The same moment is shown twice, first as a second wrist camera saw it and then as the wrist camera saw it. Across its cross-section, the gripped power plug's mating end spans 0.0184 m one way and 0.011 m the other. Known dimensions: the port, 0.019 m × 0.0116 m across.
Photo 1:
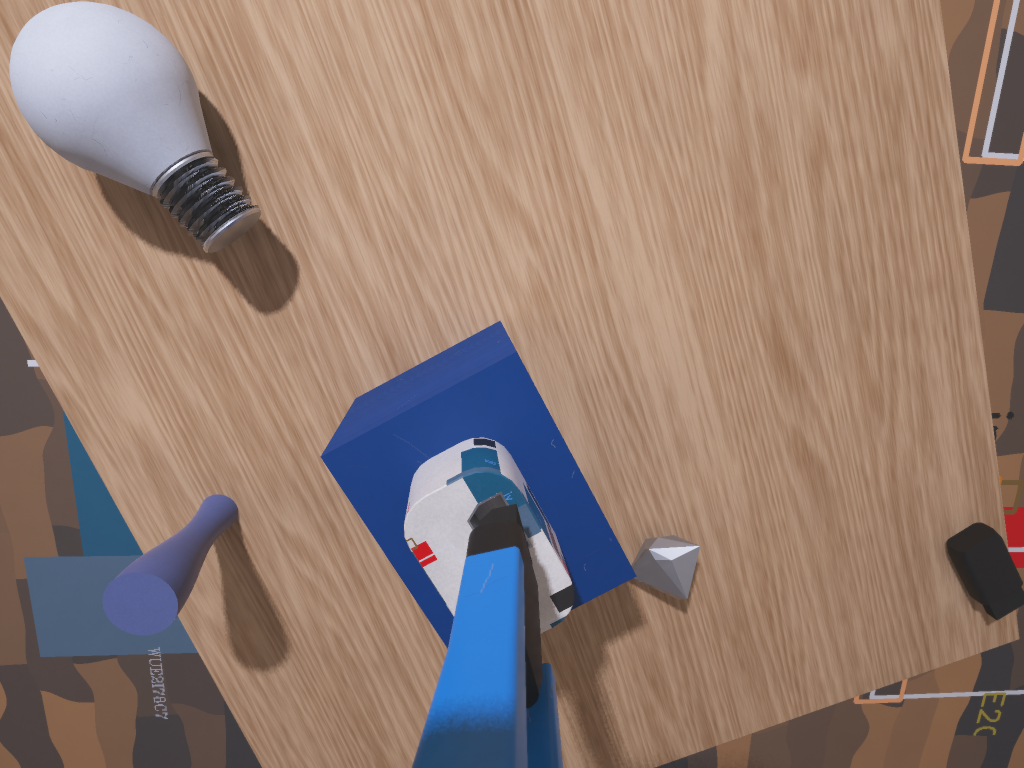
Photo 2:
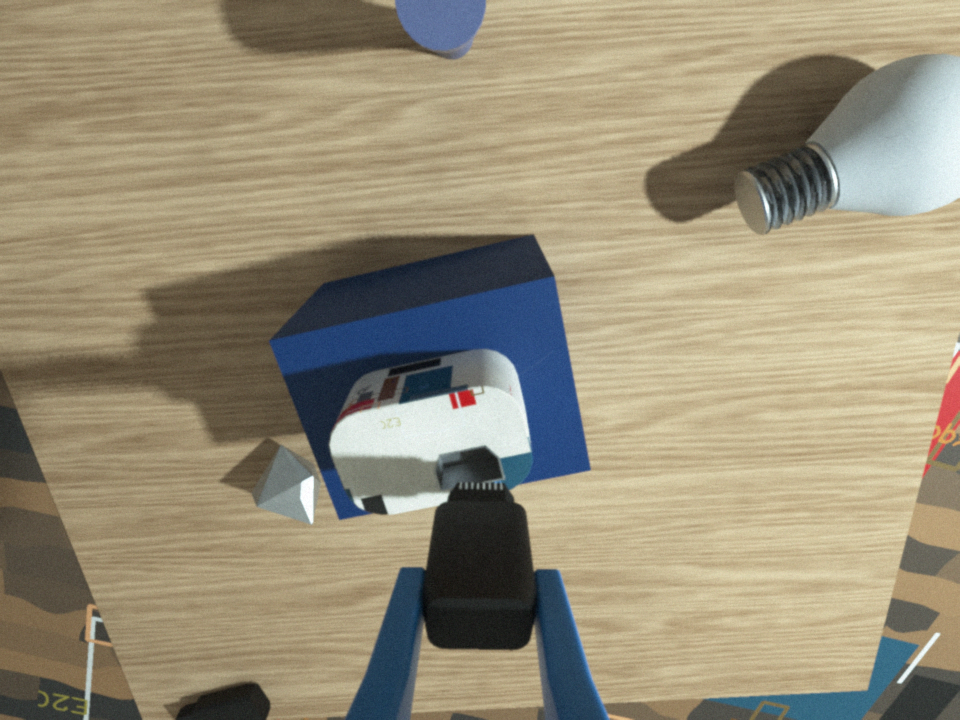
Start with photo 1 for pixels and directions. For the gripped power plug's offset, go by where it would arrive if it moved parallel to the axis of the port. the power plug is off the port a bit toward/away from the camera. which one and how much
toward, 4.1 mm

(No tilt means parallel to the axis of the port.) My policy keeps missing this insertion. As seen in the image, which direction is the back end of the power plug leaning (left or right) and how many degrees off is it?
Left, 6 degrees

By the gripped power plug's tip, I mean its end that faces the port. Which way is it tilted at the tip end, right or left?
right

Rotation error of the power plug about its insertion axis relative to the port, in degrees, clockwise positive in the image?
+14

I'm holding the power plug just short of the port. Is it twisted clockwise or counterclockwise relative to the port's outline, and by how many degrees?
Clockwise, 14 degrees.

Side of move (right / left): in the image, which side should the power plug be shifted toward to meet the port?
Left
